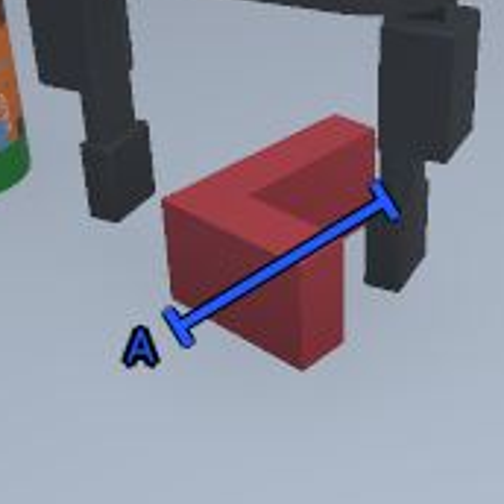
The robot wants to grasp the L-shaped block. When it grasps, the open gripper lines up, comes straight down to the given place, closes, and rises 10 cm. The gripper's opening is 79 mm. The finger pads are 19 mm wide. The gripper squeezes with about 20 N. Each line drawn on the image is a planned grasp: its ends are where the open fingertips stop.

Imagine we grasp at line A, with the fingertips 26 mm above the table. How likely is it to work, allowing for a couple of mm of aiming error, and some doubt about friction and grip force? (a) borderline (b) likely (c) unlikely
b
